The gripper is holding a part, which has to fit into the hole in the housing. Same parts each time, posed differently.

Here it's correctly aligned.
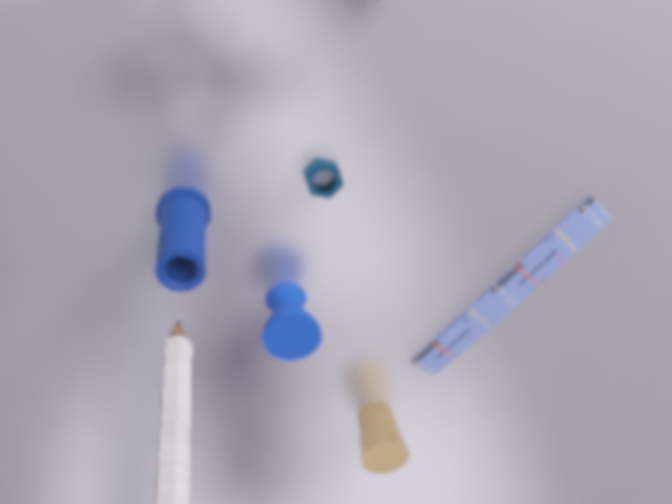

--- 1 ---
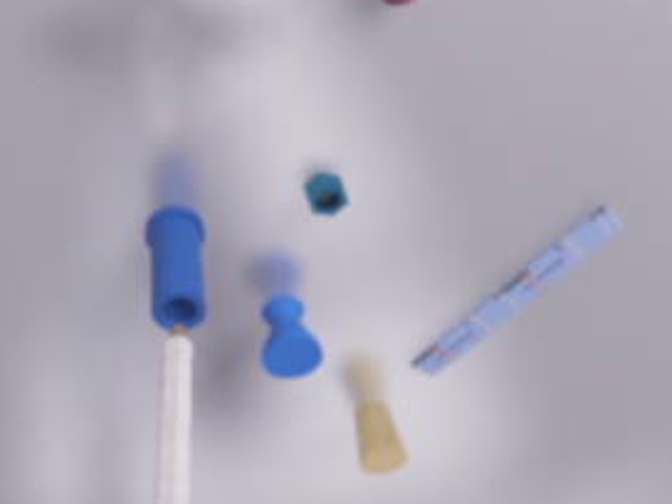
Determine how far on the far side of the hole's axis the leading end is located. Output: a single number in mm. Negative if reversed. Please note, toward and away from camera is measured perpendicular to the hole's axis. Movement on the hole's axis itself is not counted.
-2.5
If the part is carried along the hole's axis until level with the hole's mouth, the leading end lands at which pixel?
x=177, y=306

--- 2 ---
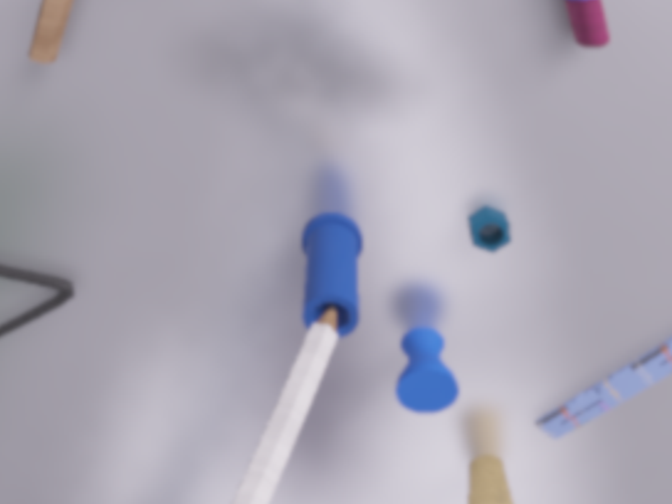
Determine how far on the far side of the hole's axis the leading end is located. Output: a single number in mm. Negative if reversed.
-9.6
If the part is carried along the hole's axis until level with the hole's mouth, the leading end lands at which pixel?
x=334, y=291

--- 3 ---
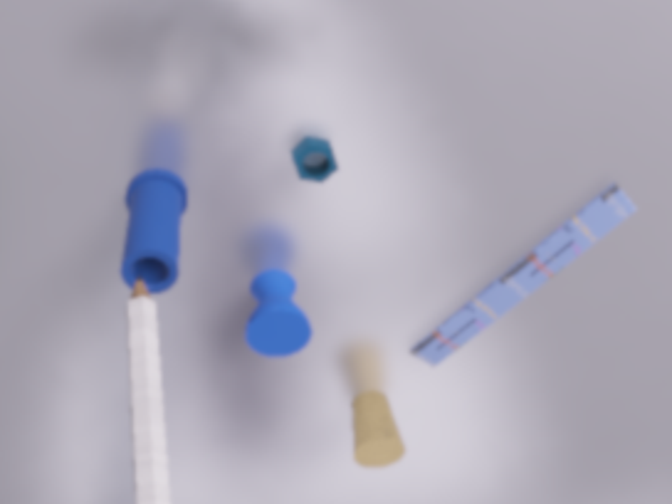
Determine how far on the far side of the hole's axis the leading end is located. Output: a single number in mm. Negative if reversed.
-5.1
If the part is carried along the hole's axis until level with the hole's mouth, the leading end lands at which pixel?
x=141, y=257
